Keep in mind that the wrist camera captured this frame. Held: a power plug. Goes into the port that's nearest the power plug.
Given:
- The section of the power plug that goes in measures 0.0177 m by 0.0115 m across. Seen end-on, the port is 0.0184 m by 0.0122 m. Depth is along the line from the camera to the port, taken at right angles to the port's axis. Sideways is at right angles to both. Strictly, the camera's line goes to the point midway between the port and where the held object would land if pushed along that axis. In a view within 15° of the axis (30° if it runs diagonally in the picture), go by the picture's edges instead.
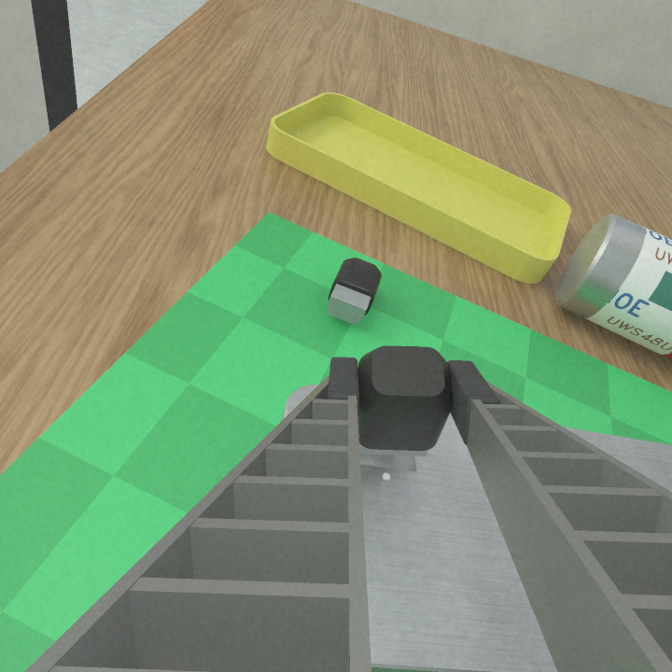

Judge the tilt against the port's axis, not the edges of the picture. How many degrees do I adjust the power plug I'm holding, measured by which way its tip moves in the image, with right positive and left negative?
-7°

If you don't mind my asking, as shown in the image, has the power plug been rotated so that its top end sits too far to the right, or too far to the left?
Its top end sits 7° too far to the left.

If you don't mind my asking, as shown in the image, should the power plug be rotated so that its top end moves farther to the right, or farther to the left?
Its top end should move 7° farther to the right.

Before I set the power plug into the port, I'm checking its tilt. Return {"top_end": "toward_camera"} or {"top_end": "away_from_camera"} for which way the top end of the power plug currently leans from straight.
{"top_end": "toward_camera"}

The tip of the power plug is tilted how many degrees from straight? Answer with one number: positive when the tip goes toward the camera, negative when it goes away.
-17°
